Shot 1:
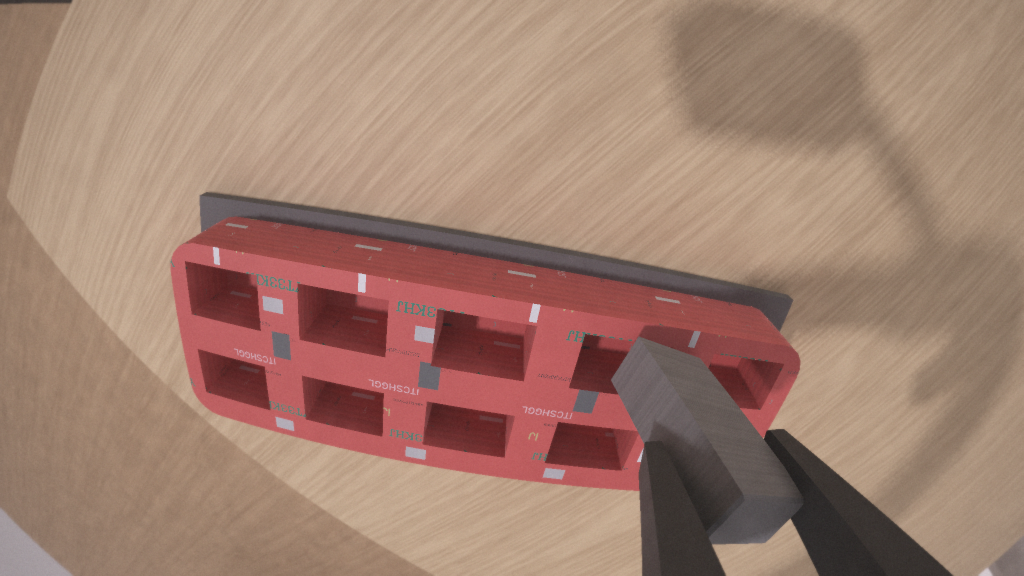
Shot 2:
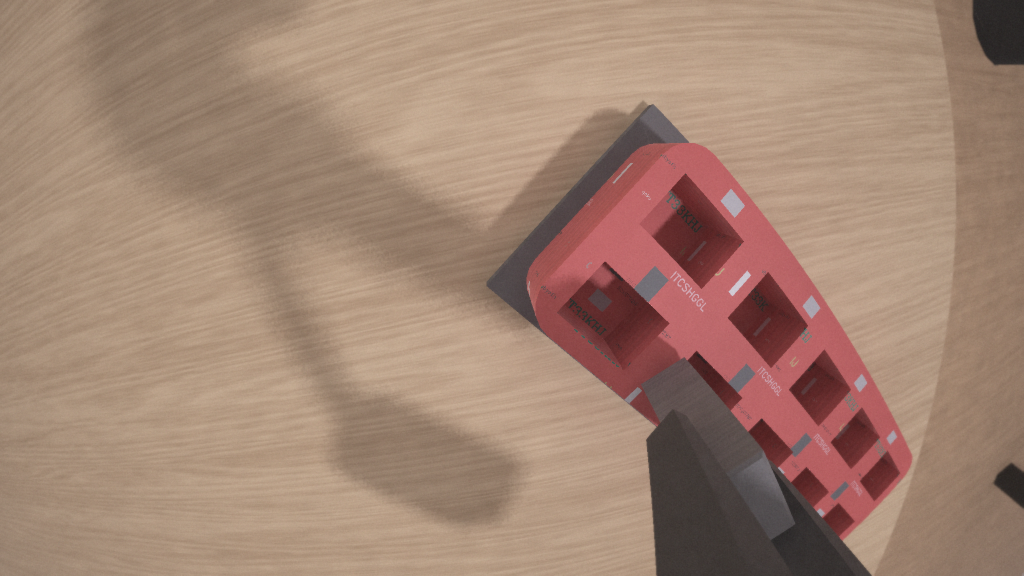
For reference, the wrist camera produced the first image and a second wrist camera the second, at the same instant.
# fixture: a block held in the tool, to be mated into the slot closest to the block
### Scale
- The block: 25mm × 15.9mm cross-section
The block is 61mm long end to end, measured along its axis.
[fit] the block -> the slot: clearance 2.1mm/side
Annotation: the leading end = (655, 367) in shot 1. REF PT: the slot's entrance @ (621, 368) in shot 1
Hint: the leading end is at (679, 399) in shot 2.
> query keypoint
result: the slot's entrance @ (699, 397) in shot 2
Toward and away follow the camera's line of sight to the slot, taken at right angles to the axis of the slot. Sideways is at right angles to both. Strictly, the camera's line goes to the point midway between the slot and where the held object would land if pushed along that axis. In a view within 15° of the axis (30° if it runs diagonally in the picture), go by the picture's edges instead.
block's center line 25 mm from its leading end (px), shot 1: (691, 420)
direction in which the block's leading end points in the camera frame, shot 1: [-0.14, -0.44, 0.89]
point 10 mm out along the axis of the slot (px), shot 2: (712, 411)
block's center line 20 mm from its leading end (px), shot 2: (697, 427)
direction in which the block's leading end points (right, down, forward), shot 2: [0.07, -0.18, 0.98]
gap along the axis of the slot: 4.3 mm
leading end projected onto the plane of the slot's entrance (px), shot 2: (674, 393)
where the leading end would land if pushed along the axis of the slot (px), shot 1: (652, 359)

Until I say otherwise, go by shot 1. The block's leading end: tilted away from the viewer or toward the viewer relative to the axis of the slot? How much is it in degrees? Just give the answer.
toward, 5°

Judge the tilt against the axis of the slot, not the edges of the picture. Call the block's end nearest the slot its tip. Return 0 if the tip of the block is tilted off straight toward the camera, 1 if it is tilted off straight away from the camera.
0

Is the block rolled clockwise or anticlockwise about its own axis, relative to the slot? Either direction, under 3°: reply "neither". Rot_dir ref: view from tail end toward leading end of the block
clockwise

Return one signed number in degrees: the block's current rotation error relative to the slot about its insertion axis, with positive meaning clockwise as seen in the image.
15

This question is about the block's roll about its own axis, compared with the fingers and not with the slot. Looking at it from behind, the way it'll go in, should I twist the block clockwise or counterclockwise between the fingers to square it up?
counterclockwise

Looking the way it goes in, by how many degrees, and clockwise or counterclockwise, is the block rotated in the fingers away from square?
It's rotated 25° clockwise away from square.

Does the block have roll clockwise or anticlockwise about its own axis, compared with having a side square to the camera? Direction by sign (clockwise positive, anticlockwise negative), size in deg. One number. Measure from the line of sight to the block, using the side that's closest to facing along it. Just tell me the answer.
-29

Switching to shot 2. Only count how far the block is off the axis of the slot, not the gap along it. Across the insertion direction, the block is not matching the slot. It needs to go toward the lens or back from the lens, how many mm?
Back from the lens, 8.1 mm.

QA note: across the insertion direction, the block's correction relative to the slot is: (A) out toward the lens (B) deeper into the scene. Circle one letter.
B

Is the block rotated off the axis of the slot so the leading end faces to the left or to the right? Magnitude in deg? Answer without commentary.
right, 1°
